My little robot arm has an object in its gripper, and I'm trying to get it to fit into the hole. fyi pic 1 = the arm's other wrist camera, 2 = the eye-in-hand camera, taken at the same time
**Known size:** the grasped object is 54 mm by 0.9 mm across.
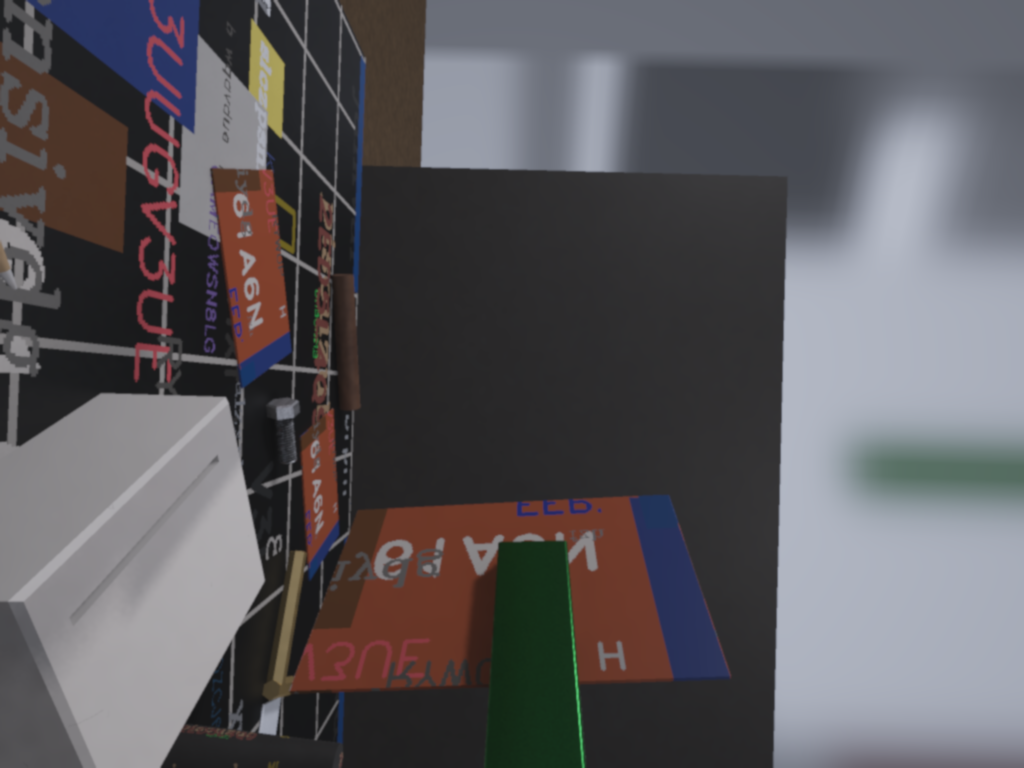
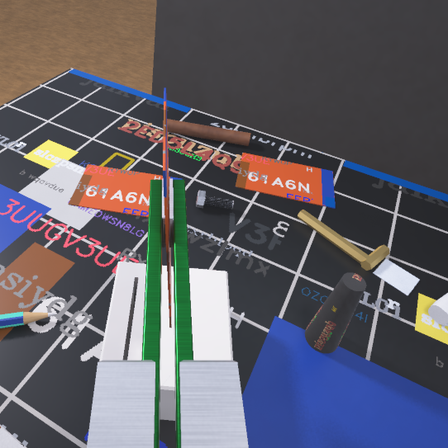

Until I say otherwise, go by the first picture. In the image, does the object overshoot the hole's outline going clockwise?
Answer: No.
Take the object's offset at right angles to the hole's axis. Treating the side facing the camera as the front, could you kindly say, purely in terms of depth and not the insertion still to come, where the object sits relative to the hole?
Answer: Behind it
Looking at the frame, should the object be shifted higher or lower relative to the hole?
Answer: Higher
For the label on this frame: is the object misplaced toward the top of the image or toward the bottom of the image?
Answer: Bottom
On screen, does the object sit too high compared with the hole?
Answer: No
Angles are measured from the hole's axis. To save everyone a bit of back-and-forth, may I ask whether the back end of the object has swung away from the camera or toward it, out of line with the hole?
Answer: Toward
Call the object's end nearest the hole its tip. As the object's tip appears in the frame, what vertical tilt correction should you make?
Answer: Tip tilted up
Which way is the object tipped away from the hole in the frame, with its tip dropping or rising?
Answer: dropping
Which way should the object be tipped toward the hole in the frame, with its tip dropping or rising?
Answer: rising
